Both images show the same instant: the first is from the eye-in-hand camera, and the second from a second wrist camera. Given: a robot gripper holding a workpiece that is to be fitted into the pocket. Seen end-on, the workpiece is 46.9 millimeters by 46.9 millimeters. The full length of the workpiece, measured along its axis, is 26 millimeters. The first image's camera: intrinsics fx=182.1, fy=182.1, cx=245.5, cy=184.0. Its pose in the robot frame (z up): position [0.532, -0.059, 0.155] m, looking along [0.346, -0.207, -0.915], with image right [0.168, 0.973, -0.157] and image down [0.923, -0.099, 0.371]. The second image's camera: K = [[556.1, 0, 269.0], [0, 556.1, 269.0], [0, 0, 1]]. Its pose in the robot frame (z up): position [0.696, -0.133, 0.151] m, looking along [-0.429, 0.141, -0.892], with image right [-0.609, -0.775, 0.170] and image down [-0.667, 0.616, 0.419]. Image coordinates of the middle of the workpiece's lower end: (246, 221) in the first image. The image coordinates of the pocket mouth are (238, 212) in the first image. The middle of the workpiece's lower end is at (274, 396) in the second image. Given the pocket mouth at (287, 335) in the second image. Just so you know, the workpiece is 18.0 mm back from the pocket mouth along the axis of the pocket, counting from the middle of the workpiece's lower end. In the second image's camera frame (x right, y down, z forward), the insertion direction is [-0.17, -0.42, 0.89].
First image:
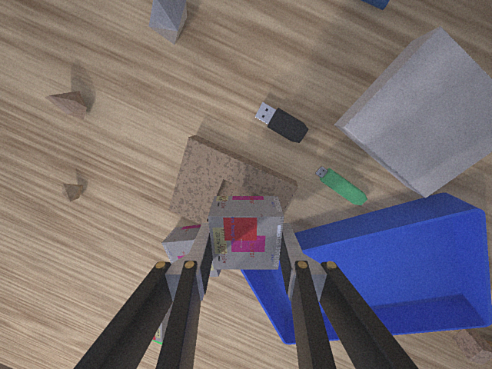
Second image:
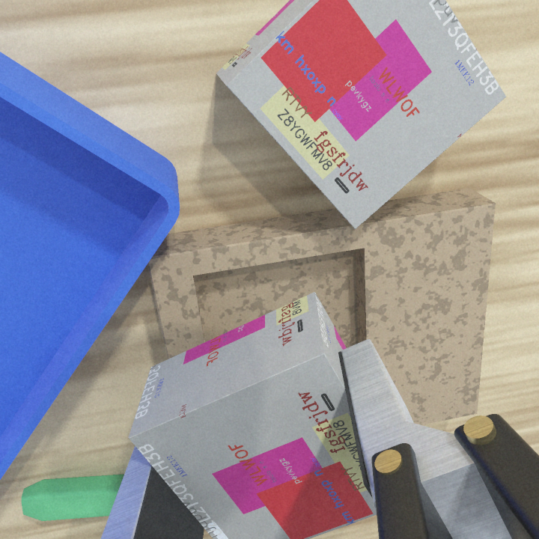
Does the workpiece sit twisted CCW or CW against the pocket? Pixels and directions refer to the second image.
It sits twisted 22.5° CCW.

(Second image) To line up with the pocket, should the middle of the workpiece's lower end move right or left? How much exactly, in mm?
right, 9 mm

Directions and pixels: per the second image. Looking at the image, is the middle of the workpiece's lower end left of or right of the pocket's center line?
left

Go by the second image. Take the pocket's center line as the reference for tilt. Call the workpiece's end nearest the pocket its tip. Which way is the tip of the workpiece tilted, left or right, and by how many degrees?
Right, 9.7 degrees

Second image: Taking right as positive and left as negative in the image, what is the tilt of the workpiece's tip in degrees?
9.7°

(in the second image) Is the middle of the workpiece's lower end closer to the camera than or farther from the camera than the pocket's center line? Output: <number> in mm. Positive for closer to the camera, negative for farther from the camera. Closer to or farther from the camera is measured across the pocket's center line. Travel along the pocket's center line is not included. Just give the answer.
-5

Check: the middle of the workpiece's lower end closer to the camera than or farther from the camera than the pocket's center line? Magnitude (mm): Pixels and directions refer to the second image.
farther, 5 mm
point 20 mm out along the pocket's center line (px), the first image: (233, 224)
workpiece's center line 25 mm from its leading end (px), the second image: (274, 468)
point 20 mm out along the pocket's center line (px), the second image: (302, 375)
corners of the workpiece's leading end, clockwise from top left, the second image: (151, 366), (314, 291), (390, 425), (240, 484)
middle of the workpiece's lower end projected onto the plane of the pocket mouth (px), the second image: (263, 358)
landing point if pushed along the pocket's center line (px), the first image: (249, 210)
